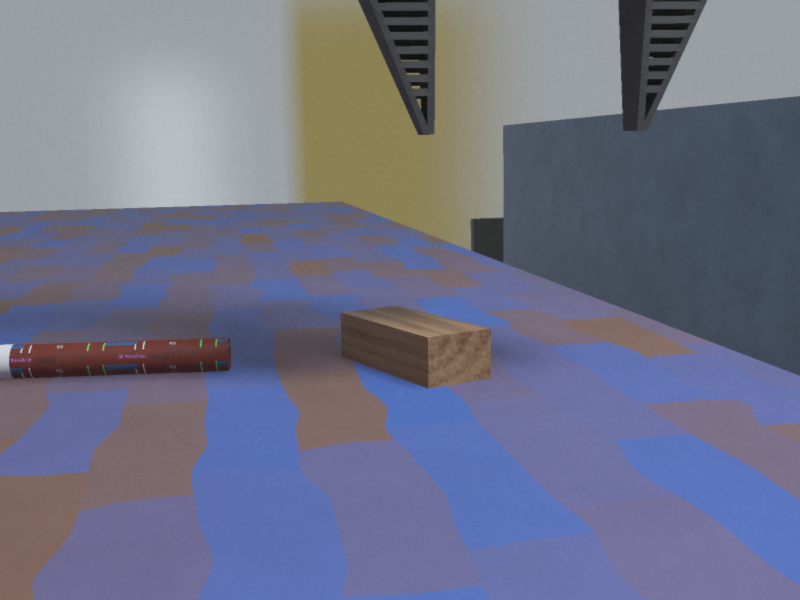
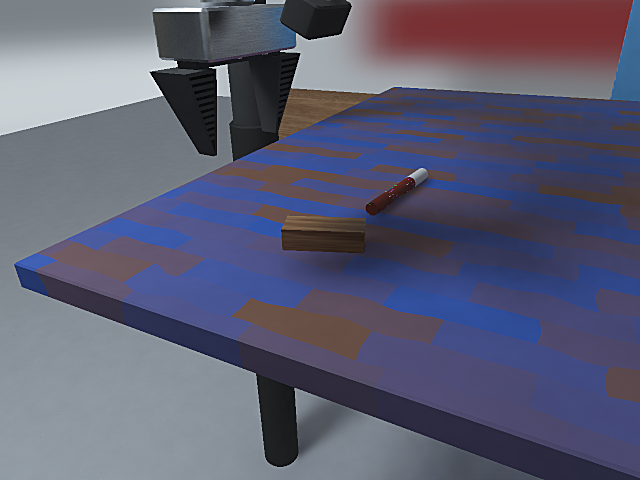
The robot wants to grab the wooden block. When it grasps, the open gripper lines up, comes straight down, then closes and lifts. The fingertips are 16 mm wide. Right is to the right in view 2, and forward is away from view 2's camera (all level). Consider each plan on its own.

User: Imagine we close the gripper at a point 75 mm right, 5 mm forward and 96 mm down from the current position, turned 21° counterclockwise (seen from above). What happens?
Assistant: It's held firmly, and lifts cleanly.

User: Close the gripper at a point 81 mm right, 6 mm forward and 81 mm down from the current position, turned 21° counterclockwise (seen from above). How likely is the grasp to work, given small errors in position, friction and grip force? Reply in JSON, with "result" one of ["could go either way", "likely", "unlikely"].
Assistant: {"result": "unlikely"}

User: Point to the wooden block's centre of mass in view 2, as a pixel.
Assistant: (324, 233)

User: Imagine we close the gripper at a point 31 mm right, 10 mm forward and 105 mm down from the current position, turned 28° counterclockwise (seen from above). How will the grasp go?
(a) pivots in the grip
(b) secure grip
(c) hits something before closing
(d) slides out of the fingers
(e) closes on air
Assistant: b

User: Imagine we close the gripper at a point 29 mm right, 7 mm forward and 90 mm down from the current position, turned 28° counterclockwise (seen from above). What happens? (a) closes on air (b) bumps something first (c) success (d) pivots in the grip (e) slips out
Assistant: c

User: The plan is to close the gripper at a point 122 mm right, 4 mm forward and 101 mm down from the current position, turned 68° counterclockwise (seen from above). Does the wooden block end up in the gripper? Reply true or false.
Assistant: false

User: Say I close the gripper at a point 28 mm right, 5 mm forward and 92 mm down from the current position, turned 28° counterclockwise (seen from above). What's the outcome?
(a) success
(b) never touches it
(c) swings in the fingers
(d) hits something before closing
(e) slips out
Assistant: a

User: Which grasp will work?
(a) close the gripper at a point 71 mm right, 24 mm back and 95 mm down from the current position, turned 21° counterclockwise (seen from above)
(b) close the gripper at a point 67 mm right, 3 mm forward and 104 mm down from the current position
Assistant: (b)

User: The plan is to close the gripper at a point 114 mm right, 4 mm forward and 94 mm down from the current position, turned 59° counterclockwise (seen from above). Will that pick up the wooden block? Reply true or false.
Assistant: false

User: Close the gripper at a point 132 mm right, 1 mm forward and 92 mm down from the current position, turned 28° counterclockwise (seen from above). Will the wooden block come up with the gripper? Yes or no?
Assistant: No
